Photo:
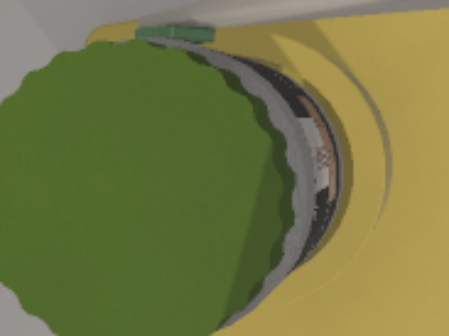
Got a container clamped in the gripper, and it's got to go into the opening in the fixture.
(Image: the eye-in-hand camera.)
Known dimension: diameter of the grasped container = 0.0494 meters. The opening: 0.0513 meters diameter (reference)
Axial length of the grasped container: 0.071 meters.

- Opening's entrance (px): [226, 171]
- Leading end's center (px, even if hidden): [220, 171]
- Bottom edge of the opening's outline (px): [223, 284]
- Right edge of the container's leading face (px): [333, 175]
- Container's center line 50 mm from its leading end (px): [155, 187]
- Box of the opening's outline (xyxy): [114, 55, 353, 284]
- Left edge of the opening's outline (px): [114, 167]
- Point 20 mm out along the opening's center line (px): [205, 176]
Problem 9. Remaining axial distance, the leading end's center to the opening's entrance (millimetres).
Can't tell exactly from nearly end-on: about 0 to 12 mm. A side view would help.
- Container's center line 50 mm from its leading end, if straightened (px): [155, 187]
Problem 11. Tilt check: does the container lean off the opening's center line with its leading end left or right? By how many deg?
0°
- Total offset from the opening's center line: 0.4 mm
